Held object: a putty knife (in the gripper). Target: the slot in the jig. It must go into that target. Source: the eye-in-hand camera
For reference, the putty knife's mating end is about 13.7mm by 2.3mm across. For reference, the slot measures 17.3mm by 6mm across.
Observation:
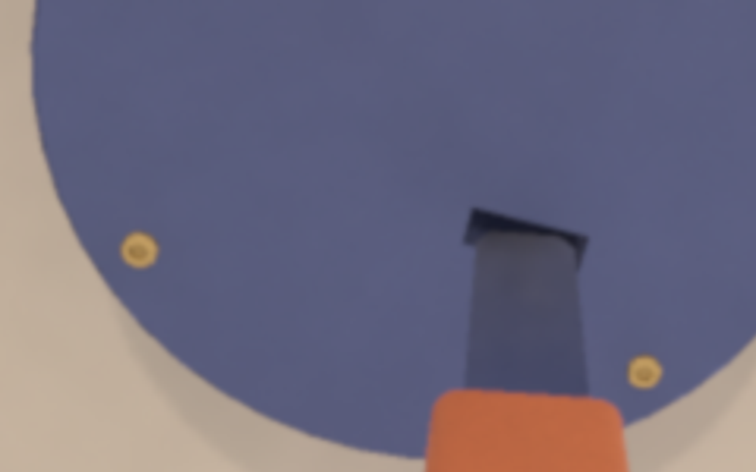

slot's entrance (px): (525, 240)
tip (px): (524, 238)
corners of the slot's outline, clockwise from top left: (472, 206), (589, 236), (578, 273), (461, 243)
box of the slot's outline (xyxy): [461, 206, 589, 273]
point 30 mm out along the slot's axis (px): (520, 328)
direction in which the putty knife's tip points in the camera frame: [-0.12, -0.27, 0.96]
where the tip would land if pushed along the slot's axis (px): (524, 237)
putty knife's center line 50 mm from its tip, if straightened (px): (514, 397)
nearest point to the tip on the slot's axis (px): (525, 241)
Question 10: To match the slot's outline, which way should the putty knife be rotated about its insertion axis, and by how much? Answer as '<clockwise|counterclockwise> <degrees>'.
clockwise 10
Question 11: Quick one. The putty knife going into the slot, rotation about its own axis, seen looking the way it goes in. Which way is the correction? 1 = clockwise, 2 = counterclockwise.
1
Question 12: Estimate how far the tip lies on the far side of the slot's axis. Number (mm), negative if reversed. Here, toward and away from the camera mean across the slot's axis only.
-0.5
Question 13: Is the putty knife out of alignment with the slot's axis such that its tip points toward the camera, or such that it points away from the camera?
away
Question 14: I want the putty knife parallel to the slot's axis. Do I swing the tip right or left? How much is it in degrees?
right, 1°
